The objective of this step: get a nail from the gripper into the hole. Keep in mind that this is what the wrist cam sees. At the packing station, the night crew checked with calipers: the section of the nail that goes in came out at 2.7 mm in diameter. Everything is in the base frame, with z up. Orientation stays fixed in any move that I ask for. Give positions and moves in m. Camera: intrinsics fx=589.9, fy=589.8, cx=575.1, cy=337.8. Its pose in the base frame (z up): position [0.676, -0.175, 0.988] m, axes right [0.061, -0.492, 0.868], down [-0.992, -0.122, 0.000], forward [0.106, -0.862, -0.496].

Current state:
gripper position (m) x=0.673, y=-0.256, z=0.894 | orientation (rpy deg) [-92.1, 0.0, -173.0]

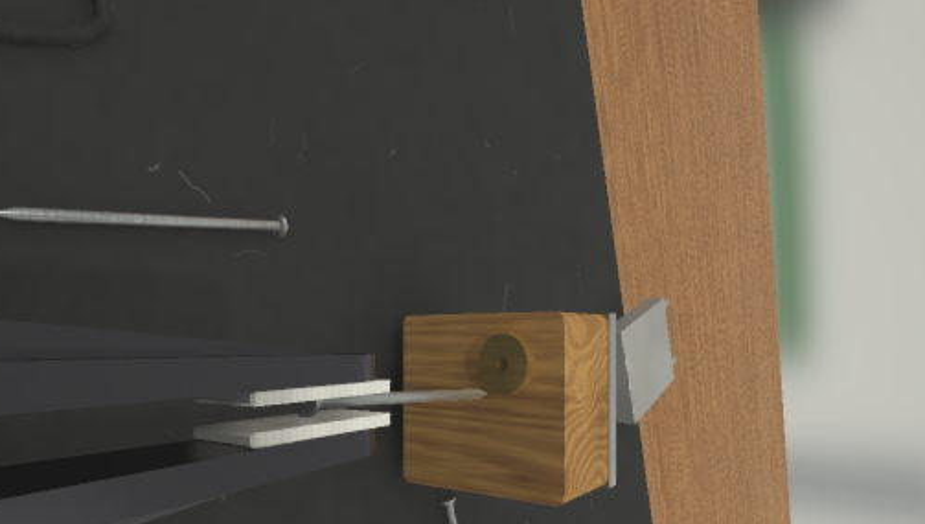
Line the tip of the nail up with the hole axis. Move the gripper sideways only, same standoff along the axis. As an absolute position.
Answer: x=0.681, y=-0.255, z=0.894
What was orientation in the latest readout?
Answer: [-92.1, 0.0, -173.0]
